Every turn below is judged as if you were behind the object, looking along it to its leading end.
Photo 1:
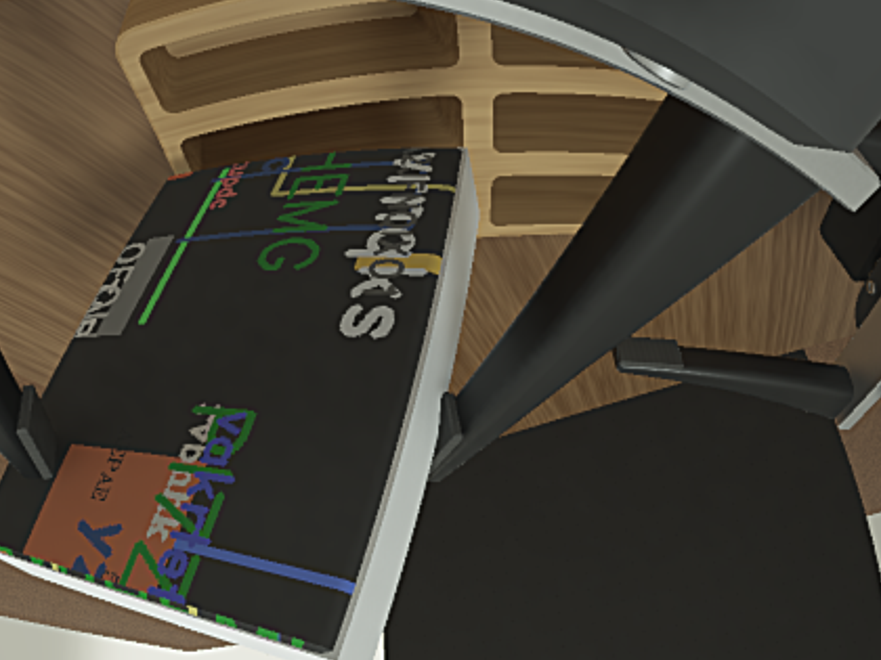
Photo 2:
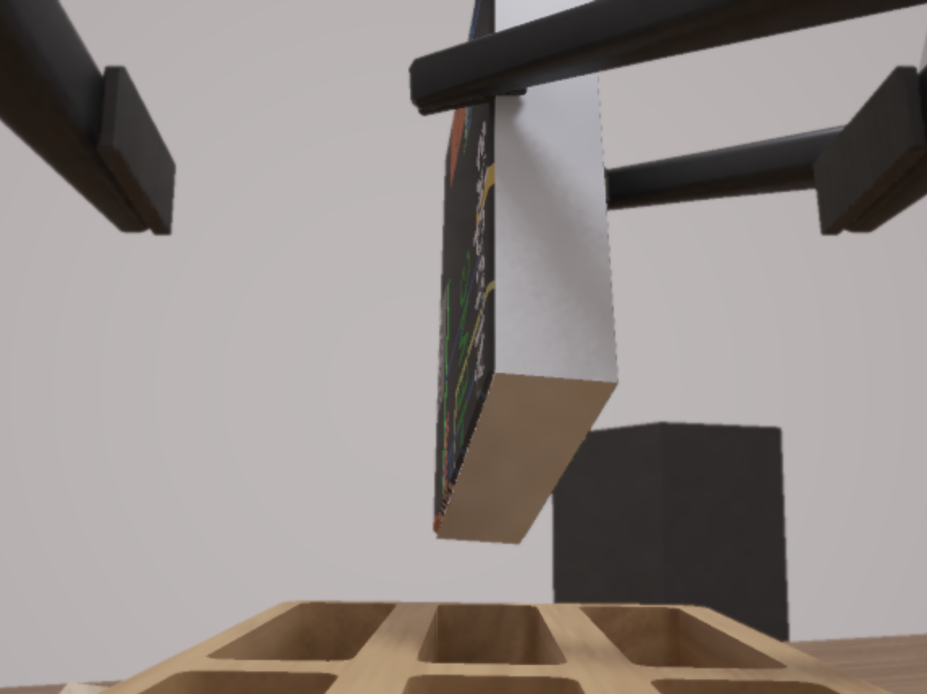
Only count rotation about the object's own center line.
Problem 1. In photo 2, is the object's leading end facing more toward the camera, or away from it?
toward
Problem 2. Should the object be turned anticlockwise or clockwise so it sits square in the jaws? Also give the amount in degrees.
29 deg clockwise
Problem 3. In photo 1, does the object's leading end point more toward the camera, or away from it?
away
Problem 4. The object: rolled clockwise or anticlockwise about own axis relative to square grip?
anticlockwise
